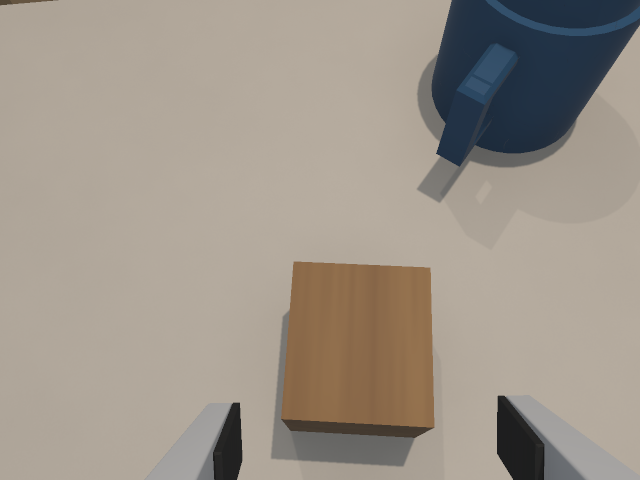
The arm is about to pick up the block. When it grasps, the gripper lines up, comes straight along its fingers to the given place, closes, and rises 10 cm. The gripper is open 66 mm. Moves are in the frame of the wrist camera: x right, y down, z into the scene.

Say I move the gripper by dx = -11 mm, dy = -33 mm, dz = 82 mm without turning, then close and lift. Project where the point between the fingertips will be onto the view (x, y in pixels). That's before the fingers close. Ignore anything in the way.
(324, 279)

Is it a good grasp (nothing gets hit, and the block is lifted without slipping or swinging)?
No.

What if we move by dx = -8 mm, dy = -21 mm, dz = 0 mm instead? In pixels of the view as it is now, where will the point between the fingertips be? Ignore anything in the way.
(336, 346)

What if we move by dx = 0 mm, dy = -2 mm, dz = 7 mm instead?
(366, 411)

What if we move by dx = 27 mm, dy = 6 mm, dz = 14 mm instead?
(459, 433)
